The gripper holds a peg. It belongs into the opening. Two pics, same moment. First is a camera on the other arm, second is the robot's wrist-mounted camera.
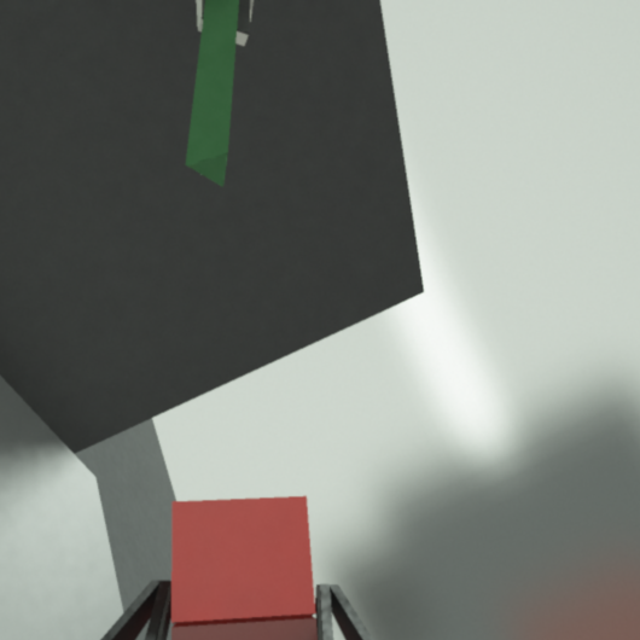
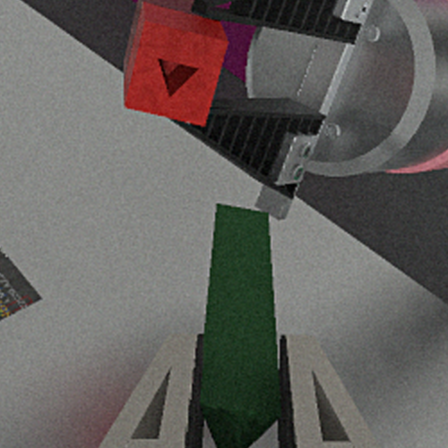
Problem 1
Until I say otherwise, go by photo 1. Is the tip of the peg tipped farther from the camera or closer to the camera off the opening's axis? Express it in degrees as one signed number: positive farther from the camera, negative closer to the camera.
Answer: -9

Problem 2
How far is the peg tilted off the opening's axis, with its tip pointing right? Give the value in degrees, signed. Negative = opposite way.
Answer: -4

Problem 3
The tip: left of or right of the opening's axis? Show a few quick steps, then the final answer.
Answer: Tip at [212, 169], opening at [238, 512]
Gap along the axis ≈ 68.0 mm
Pushed straight in, it lands at [219, 501]
Its miss has a component of 18.3 px left
Scale that way ≈ 5.94 px/mm
Offset = 18.3 / 5.94 = 3.1 mm
Answer: left

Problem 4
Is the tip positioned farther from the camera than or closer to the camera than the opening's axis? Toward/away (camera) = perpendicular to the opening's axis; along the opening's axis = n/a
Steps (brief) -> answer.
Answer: Photo 1: tip at [212, 169], opening at [238, 512]
Photo 2: tip at [239, 221], opening at [175, 75]
Let g be the gap along the axis, d the offset away from photo 1's camera, and s the offset to the right in photo 1
s ≈ -3.1 mm
In photo 1 it looks 68.3 mm out along the axis: 0.98 g - 0.21 d = 68.3
In photo 2 it looks 6.5 mm across the axis (right is positive): -0.9 d + 0.43 s = 6.5
Solving: g = 67.8 mm, d = -8.7 mm
Answer: closer

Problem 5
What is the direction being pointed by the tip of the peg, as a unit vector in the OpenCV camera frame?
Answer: [0.00, 0.83, -0.56]

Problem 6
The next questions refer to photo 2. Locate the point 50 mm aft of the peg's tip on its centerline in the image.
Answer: [236, 356]

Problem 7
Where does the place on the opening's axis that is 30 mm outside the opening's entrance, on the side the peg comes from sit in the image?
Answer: [183, 119]

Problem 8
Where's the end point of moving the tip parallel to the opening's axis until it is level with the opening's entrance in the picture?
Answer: [206, 96]
